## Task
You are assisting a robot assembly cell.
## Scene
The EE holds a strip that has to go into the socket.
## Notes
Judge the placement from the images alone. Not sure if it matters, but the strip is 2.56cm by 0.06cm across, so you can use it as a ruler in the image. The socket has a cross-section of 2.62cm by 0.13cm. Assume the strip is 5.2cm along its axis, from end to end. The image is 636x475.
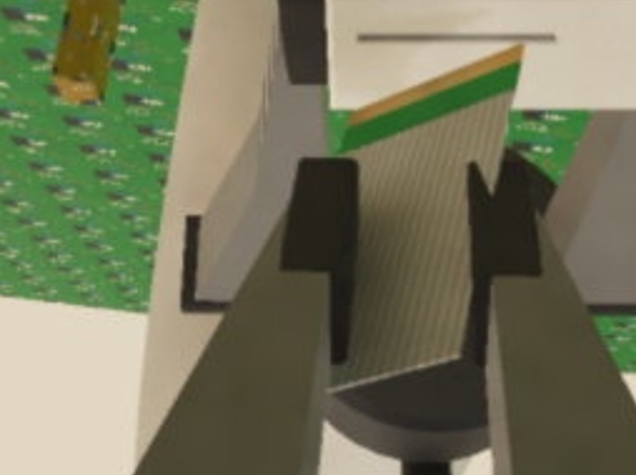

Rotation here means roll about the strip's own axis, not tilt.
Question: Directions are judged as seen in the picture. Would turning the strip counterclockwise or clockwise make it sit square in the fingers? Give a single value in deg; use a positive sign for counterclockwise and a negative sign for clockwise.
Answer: -32.3
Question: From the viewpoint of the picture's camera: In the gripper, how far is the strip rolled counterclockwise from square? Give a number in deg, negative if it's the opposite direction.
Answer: 32.3
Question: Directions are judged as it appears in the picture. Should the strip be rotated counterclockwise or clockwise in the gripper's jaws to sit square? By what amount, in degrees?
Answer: 32.3 degrees clockwise
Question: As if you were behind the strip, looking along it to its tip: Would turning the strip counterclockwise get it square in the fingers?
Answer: no
